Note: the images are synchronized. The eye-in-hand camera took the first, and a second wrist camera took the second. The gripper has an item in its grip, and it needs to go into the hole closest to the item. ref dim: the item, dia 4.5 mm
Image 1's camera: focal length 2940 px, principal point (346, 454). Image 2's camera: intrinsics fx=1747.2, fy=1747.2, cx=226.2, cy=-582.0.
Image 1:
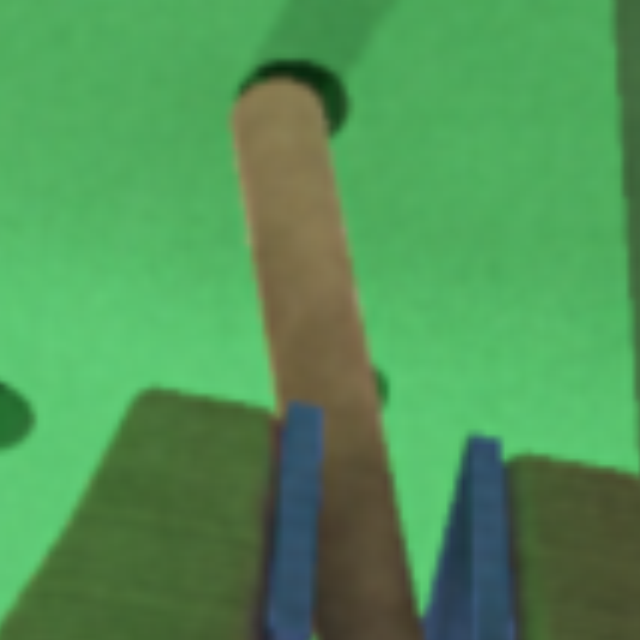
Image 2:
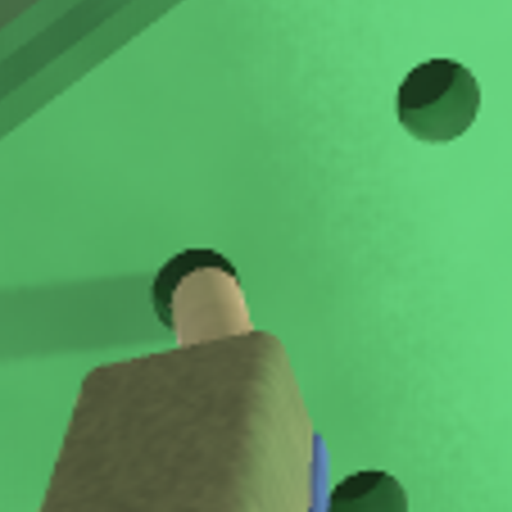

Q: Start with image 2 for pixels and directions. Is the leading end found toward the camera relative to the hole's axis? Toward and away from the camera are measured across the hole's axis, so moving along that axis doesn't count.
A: No
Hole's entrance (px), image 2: (195, 291)
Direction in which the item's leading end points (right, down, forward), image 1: [-0.13, -0.71, 0.69]
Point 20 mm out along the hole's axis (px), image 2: (253, 508)
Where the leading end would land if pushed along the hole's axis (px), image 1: (276, 108)
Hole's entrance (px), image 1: (293, 104)
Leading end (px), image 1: (275, 114)
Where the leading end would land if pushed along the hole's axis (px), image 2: (205, 299)
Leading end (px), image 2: (206, 303)
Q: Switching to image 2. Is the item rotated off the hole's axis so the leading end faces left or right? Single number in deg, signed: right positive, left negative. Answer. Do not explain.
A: 0
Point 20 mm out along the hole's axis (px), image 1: (278, 387)
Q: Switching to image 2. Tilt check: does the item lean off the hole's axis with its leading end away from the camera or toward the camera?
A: Away
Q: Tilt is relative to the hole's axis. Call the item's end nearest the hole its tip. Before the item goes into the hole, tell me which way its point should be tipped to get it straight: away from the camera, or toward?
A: Toward
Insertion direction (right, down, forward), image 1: [0.02, -0.70, 0.72]
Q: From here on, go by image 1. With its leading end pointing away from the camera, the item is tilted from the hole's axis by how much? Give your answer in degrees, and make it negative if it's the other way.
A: -1
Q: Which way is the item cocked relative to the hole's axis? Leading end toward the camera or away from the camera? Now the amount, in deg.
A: Toward, 1°
